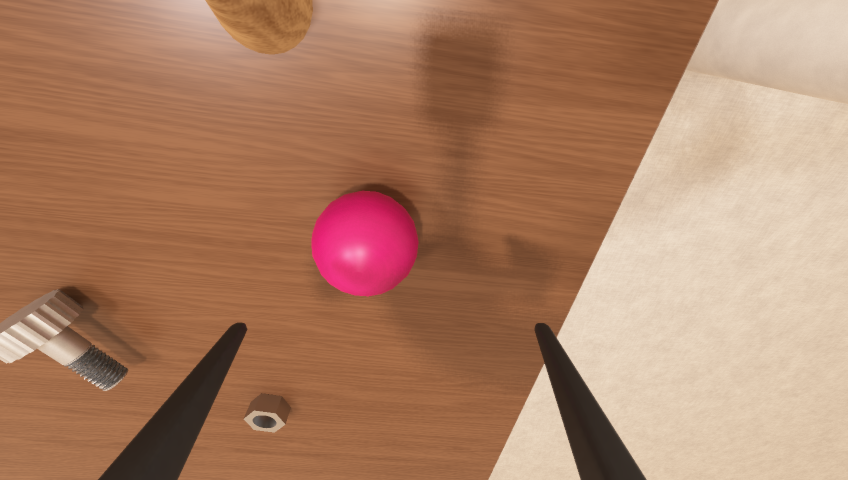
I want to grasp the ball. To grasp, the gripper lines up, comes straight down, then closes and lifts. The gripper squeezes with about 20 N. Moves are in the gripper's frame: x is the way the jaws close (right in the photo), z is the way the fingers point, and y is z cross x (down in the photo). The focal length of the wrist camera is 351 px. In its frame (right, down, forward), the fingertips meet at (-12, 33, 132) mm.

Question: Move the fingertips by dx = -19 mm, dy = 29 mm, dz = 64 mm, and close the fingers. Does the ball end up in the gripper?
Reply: No.

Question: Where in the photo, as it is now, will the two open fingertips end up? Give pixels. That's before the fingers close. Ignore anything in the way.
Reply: (273, 278) and (462, 279)
